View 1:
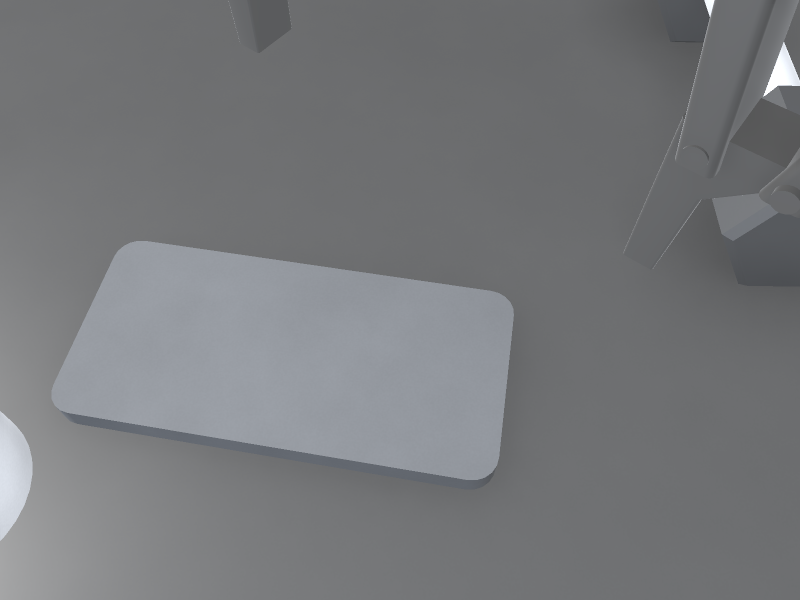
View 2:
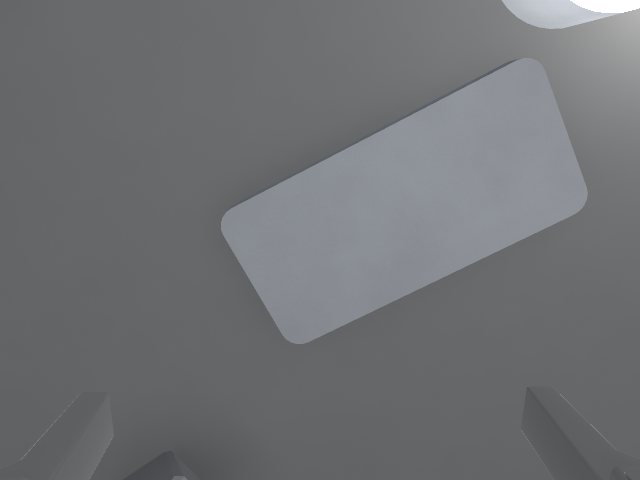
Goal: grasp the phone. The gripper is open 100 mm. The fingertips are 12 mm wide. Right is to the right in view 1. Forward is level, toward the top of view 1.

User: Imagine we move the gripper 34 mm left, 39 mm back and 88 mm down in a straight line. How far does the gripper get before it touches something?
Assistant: All the way
